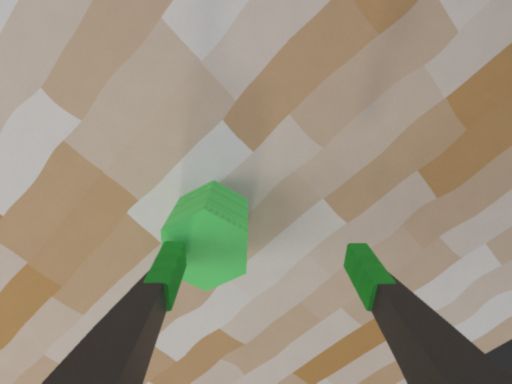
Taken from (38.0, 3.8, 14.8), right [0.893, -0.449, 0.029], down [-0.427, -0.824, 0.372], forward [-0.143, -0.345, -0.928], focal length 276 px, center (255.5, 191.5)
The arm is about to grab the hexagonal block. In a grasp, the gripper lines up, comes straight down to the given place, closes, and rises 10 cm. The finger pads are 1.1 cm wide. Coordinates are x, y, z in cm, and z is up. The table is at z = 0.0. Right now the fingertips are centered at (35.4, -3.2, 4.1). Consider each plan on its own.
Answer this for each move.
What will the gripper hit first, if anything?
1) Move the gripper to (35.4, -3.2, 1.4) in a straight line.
The hexagonal block
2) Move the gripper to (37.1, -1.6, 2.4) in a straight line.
The hexagonal block
